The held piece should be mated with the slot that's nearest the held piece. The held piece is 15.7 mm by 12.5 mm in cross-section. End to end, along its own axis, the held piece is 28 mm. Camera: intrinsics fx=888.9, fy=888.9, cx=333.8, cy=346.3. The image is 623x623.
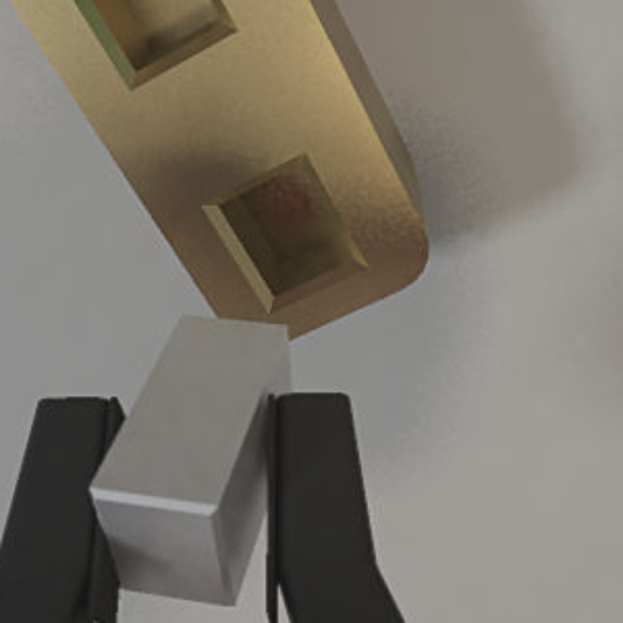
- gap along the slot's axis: 47.1 mm
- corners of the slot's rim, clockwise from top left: x=216, y=209, x=300, y=166, x=354, y=264, x=273, y=302
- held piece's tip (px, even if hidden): x=242, y=367
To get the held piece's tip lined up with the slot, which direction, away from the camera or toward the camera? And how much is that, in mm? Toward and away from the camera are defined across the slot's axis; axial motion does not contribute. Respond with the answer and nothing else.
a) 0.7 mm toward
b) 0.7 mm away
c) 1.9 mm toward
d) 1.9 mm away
d
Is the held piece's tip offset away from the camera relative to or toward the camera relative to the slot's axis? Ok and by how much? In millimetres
toward, 1.9 mm
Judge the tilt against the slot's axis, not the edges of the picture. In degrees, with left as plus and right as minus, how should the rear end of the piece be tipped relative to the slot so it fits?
-7°
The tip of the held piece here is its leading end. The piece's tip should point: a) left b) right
a
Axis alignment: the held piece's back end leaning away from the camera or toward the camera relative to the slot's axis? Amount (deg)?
away, 13°
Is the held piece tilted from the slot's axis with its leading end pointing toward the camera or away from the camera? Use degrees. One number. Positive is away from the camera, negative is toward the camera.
-13
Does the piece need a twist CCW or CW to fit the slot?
It needs a 27° twist CCW.
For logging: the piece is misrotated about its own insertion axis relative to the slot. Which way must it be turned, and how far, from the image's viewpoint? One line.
counterclockwise 27 degrees
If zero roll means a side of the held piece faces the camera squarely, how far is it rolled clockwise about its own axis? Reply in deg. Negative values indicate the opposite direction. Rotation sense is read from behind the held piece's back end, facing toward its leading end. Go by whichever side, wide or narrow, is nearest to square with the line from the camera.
-22
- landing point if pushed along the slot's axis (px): x=274, y=223
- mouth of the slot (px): x=286, y=237
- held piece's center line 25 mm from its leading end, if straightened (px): x=212, y=500
